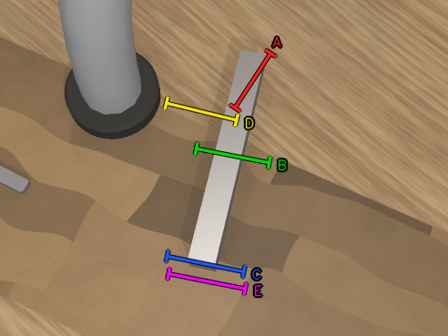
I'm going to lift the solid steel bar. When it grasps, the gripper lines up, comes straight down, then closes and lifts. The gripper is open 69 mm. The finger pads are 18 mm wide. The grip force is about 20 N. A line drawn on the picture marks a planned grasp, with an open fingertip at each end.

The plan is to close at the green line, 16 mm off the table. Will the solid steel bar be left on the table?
No.
